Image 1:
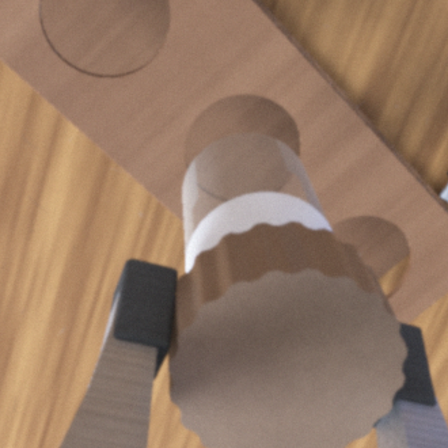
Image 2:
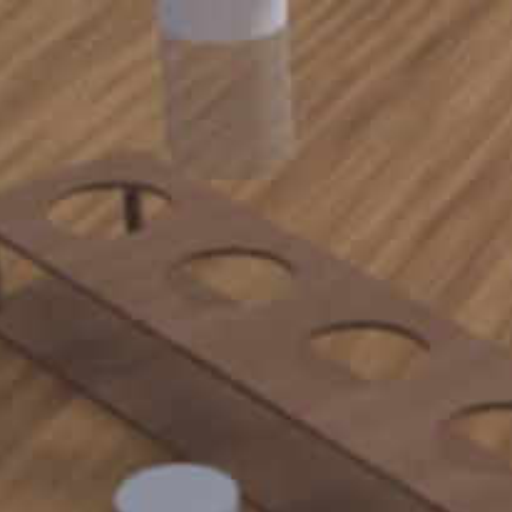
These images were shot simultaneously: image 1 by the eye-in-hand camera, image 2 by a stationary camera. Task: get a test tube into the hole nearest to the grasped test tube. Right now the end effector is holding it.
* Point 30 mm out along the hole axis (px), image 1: (256, 198)
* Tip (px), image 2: (230, 154)
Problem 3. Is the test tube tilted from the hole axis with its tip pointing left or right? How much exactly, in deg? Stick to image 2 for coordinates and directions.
0 degrees
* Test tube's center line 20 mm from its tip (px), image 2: (225, 70)
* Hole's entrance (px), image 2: (229, 277)
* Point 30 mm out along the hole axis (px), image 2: (221, 158)
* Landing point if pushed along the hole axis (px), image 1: (233, 139)
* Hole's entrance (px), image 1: (243, 150)
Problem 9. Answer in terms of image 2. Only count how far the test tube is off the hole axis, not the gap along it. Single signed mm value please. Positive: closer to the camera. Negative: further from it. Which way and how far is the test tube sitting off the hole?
4
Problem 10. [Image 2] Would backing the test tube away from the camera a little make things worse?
No
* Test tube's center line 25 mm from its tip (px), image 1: (258, 243)
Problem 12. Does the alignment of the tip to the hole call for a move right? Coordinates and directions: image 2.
No
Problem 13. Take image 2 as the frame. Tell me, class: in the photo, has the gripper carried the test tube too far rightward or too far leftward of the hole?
It has carried it too far rightward.
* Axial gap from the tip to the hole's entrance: 3.3 cm
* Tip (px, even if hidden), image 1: (245, 190)
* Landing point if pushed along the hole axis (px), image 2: (239, 283)
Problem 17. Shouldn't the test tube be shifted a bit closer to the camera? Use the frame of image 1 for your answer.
No
